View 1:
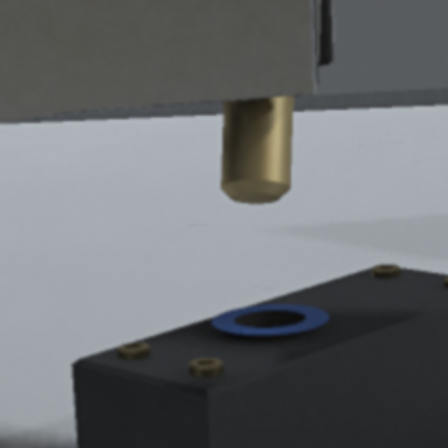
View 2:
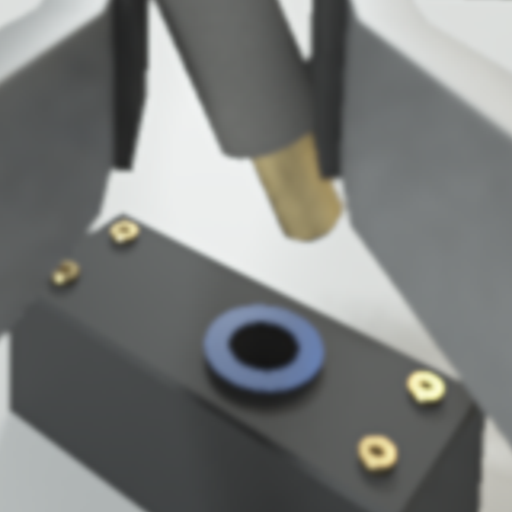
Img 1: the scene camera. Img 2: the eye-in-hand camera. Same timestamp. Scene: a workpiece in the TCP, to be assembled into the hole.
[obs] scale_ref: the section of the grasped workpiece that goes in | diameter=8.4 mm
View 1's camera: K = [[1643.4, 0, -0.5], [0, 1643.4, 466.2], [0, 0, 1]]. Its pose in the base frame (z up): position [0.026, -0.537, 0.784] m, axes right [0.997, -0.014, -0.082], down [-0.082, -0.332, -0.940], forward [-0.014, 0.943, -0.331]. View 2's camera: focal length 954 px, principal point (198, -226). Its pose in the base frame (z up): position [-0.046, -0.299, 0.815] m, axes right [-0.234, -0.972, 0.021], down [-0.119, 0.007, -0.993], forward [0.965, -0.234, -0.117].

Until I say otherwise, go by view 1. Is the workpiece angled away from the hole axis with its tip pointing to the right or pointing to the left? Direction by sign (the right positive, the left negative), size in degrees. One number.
-4

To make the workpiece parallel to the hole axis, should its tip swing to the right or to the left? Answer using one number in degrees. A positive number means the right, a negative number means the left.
4

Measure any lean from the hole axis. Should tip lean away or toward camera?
away

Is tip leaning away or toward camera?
toward

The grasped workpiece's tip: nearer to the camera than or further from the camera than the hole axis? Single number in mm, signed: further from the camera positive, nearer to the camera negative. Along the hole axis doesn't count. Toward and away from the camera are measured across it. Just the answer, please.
-5.7
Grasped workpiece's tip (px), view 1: (255, 198)
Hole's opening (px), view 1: (269, 319)
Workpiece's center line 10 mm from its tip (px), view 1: (257, 116)
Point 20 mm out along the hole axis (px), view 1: (265, 160)
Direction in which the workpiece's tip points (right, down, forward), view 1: [-0.04, 1.00, -0.07]
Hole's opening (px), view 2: (263, 345)
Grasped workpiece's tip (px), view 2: (315, 227)
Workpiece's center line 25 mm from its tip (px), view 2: (236, 44)
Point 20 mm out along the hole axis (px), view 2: (268, 195)
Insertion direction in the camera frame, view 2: [-0.02, 0.99, 0.12]
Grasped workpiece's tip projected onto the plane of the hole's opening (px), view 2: (311, 351)
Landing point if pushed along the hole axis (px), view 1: (259, 331)
